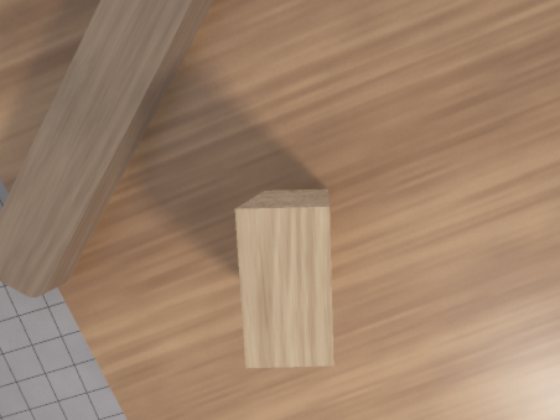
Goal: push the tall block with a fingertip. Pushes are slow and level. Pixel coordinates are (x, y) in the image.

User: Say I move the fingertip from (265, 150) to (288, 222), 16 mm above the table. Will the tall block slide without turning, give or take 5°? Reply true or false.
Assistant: true
